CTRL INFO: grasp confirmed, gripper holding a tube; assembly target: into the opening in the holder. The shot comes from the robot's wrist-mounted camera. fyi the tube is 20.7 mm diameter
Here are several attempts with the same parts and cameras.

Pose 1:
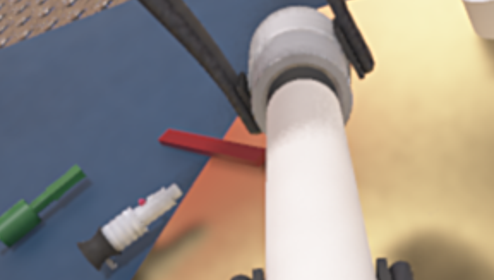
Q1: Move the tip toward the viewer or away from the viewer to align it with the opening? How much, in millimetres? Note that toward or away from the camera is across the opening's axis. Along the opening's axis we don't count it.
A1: 0.0 mm
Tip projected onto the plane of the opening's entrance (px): (302, 102)
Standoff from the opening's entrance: 10.1 mm

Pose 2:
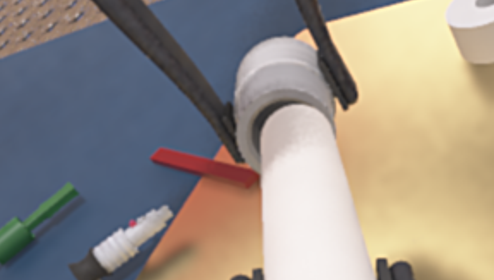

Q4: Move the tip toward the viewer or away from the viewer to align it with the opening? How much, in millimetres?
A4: Away, 2.0 mm
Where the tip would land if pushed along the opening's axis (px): (296, 129)
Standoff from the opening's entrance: 8.6 mm

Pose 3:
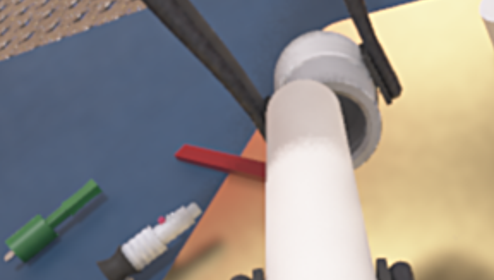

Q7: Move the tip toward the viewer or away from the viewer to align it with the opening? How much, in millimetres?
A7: Away, 7.7 mm
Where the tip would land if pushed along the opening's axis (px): (303, 108)
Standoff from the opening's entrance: 5.4 mm
